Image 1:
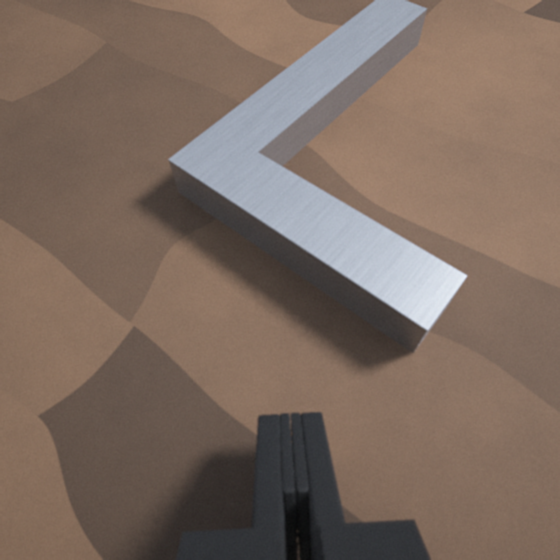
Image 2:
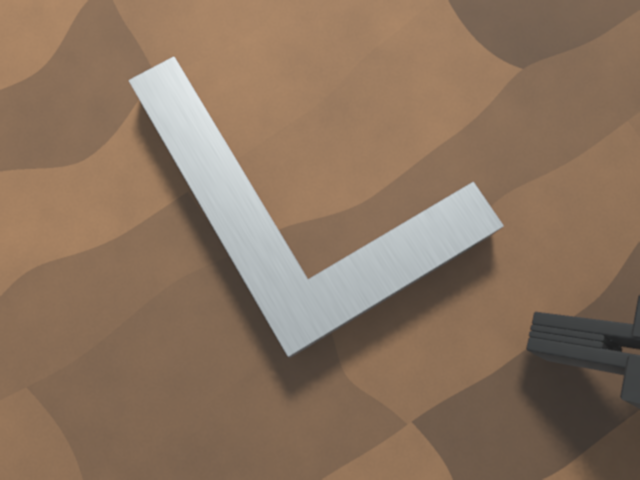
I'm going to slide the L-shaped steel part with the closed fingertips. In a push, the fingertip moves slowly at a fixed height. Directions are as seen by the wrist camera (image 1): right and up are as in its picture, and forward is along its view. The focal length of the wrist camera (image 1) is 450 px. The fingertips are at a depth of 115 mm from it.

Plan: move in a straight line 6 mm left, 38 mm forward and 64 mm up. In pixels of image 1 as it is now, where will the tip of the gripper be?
[271, 216]

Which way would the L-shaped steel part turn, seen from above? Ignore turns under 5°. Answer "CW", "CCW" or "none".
none
